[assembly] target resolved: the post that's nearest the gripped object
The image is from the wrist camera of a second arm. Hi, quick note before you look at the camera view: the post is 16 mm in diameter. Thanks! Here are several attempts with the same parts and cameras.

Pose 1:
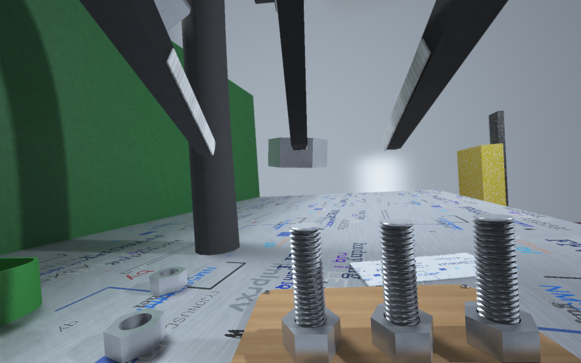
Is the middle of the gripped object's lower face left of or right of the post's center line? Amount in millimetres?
Left, 1.7 mm
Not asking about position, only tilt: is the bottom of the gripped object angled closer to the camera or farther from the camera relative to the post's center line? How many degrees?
Farther, 4.8°
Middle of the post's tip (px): [304, 225]
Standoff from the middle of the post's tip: 29.5 mm

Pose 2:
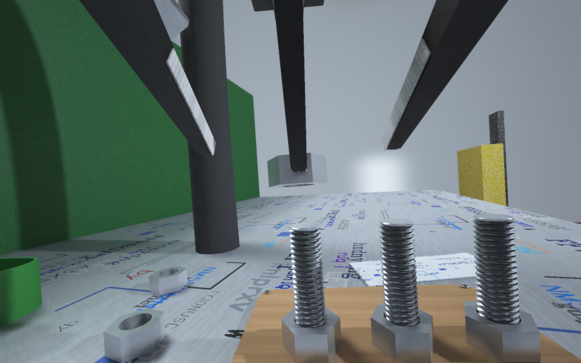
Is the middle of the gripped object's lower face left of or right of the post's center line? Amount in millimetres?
Left, 1.9 mm
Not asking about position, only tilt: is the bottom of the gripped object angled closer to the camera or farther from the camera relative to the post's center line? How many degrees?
Closer, 5.3°
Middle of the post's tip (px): [304, 225]
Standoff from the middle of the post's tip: 20.2 mm

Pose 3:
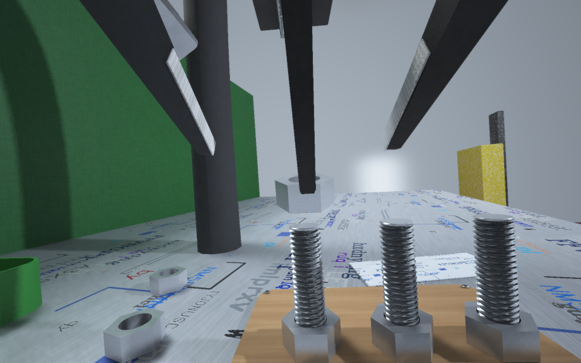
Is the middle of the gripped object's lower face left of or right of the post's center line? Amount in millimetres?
Right, 1.1 mm
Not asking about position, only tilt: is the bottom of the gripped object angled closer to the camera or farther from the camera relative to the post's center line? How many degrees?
Farther, 11.6°
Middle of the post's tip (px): [304, 225]
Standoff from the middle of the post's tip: 10.0 mm

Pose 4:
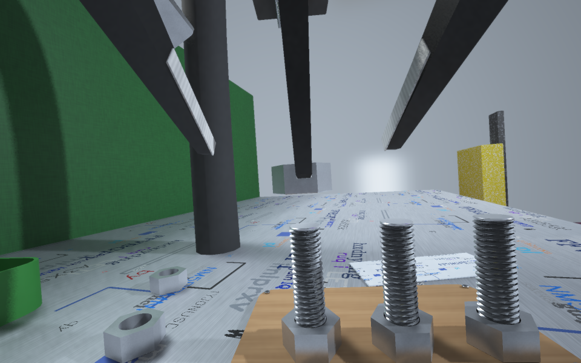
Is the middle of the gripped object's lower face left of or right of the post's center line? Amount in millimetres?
0.0 mm
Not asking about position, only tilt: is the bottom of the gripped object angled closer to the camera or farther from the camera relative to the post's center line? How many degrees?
0.0°
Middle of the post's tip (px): [304, 225]
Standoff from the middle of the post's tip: 16.7 mm

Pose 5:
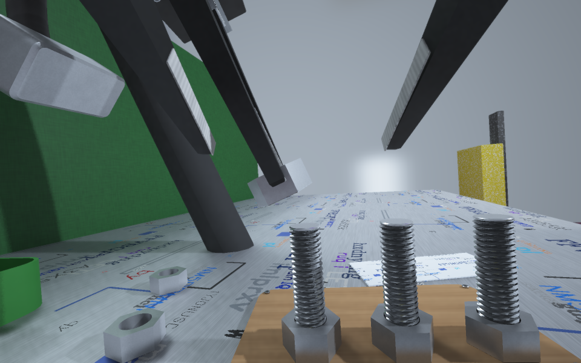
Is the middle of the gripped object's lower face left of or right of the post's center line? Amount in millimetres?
Left, 8.5 mm
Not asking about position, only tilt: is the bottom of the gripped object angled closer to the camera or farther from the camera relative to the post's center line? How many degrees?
Farther, 2.2°
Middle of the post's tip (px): [304, 225]
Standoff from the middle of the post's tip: 15.7 mm
